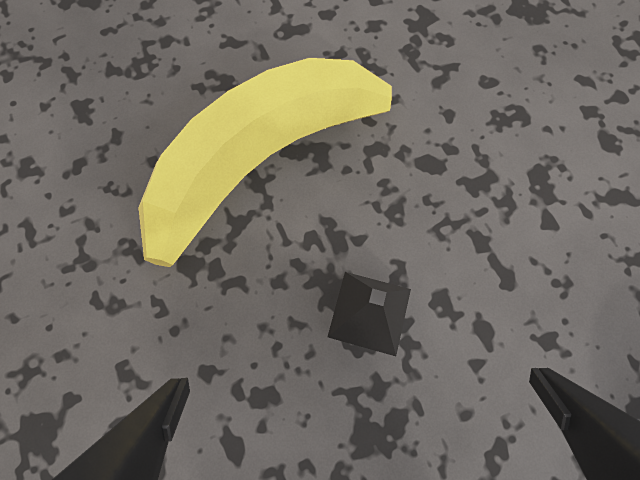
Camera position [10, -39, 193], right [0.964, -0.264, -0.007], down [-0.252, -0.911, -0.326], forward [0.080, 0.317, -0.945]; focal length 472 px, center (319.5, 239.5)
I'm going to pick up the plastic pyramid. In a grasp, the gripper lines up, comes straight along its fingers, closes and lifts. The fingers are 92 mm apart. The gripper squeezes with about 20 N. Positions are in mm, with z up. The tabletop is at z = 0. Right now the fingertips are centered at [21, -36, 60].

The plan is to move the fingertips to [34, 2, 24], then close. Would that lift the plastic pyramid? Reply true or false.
false

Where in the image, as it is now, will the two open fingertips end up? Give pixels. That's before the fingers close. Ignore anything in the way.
[231, 273] and [480, 267]

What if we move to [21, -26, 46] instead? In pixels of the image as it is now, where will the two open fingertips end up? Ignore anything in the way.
[196, 353] and [497, 344]

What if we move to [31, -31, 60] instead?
[222, 353] and [555, 343]
